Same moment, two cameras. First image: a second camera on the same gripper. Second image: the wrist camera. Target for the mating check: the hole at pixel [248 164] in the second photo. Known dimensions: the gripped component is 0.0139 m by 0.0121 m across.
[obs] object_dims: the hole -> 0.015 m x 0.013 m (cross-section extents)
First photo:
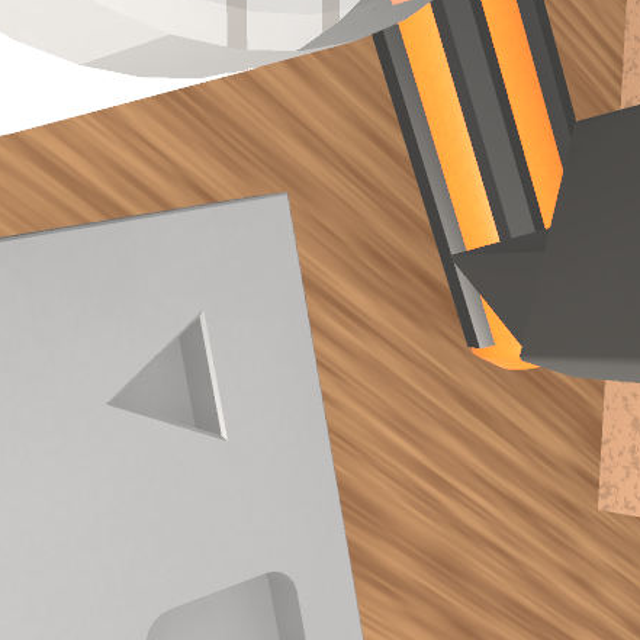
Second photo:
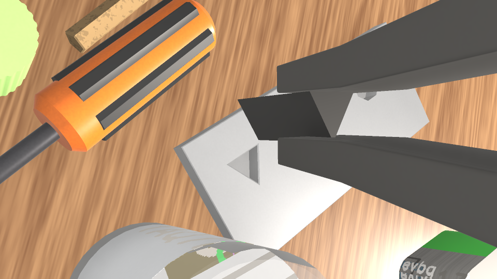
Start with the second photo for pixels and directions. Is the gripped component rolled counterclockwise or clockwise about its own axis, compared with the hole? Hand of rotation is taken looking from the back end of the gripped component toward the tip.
clockwise

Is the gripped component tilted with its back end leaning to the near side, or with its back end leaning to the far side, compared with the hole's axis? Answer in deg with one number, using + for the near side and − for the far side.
-1

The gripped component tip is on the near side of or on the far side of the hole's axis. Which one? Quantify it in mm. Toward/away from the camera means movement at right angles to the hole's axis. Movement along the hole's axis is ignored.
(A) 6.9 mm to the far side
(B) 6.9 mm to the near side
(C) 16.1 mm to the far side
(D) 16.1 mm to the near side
D

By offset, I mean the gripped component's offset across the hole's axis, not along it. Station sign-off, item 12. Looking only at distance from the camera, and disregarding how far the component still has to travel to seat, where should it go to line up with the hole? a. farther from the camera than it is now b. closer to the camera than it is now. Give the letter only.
a

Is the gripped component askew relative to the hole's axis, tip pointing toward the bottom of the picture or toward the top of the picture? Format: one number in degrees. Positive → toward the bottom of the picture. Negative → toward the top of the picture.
-6

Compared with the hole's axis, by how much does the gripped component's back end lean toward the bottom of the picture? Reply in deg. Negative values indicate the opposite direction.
6
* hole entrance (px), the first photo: [180, 385]
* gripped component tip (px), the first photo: [509, 277]
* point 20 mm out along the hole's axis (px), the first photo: [265, 394]
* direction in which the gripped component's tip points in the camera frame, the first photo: [-0.56, -0.04, 0.83]
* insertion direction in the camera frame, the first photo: [-0.64, -0.03, 0.77]
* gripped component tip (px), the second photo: [257, 113]
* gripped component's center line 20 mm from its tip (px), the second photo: [299, 110]
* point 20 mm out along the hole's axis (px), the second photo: [277, 162]
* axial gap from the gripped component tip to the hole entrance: 37.9 mm
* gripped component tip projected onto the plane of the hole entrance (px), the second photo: [204, 126]
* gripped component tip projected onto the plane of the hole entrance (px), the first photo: [317, 280]

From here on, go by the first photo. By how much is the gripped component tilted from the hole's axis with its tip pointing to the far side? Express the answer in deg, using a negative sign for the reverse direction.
6

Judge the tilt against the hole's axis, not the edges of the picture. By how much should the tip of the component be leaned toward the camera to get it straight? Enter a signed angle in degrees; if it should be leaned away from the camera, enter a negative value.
6°
